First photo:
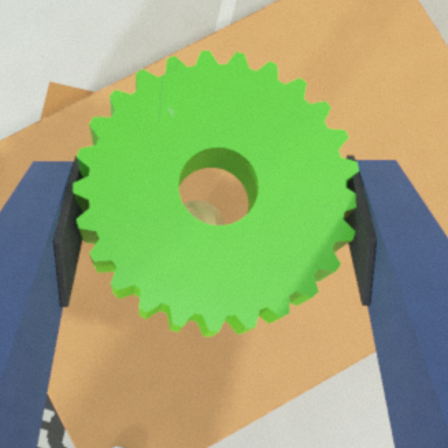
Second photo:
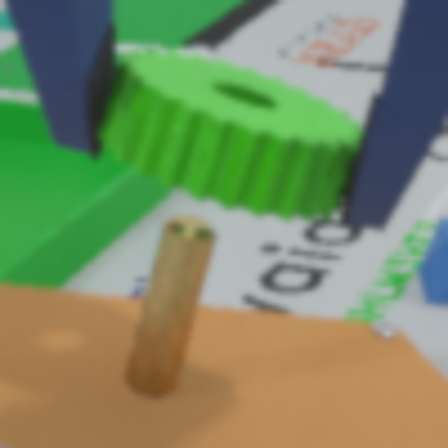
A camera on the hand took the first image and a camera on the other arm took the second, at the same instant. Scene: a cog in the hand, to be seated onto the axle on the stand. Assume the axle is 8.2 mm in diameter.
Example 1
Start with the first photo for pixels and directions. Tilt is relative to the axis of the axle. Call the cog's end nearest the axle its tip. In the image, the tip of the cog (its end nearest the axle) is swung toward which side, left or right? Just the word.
left
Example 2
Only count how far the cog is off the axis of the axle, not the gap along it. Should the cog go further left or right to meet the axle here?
left
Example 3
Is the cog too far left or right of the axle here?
right
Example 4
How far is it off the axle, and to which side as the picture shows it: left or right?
1.9 mm to the right
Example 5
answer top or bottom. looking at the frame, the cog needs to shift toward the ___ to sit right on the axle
bottom
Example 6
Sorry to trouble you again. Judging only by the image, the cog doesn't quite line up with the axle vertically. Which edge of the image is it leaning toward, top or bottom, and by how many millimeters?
Top, 1.6 mm
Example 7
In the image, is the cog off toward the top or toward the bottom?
Top
